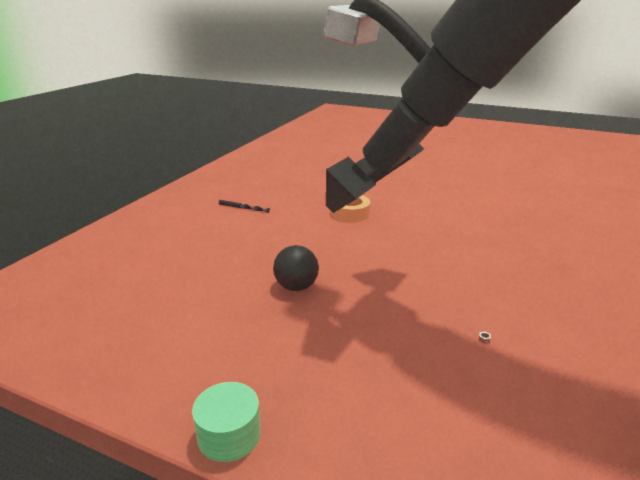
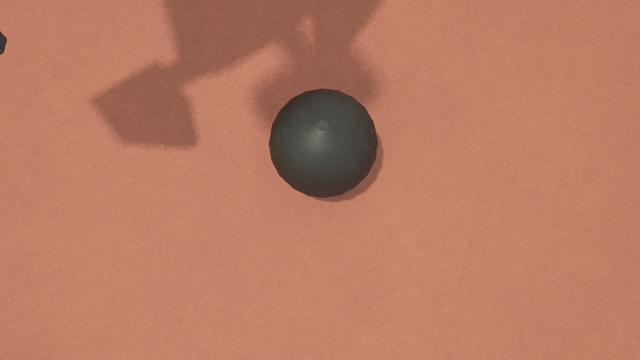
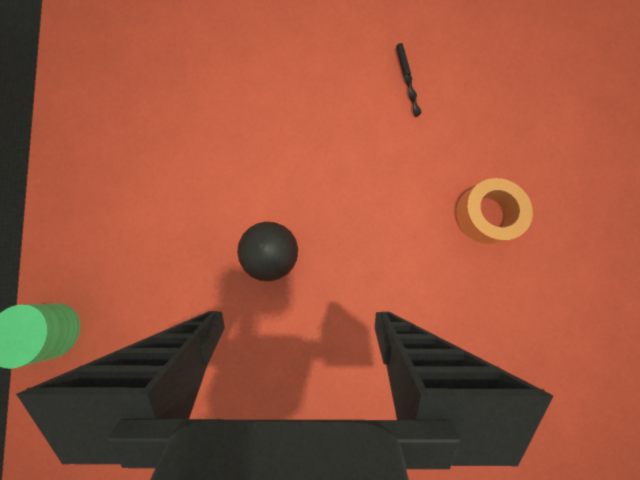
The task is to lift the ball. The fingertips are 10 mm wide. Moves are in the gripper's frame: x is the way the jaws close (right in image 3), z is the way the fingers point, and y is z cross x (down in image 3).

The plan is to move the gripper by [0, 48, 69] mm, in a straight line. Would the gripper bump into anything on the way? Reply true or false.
false

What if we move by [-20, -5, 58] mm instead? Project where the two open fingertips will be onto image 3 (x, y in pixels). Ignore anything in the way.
[220, 253] and [328, 253]

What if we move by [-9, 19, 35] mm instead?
[232, 305] and [347, 305]
